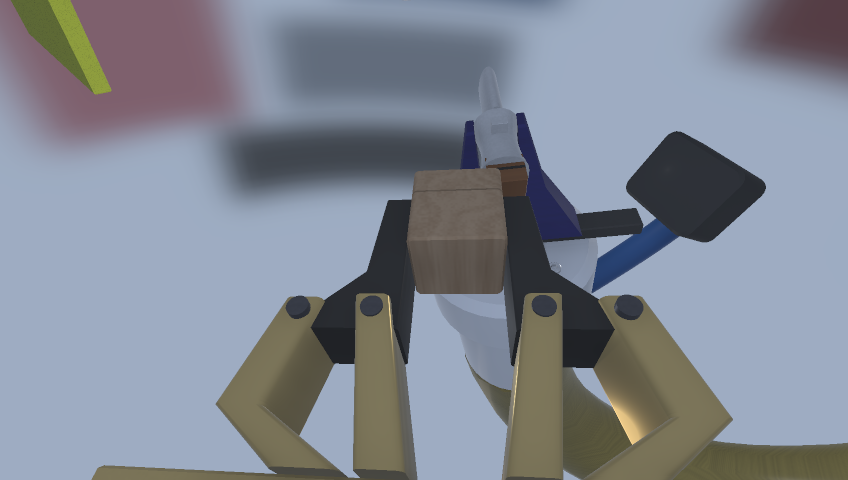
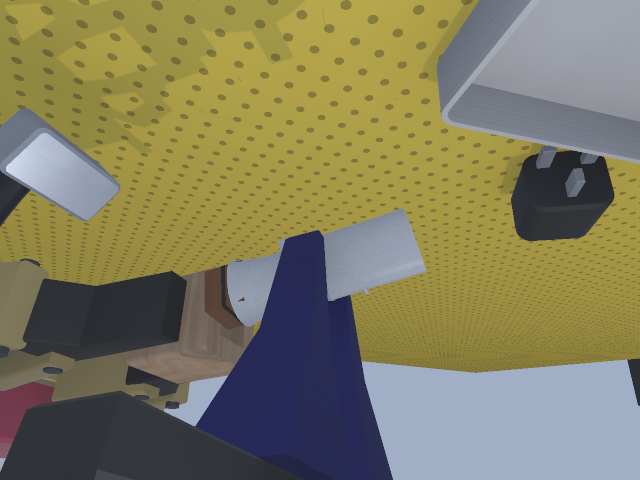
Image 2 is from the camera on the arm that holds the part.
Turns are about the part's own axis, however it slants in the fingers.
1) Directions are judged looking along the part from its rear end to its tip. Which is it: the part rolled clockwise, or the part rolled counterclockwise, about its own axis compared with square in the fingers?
counterclockwise

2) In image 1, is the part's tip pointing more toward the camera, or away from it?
toward

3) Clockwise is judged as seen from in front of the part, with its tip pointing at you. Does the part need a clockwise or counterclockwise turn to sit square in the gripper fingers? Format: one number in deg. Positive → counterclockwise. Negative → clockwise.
5

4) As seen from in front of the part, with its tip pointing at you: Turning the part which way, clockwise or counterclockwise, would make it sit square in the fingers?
counterclockwise

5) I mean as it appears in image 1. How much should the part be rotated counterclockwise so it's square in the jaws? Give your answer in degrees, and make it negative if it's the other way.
5
